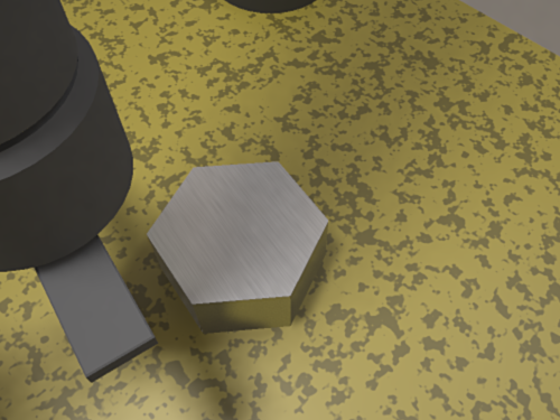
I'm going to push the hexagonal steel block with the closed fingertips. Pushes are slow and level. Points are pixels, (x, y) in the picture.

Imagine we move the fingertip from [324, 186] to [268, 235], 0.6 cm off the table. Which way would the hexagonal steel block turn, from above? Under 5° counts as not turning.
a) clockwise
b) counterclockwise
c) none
c
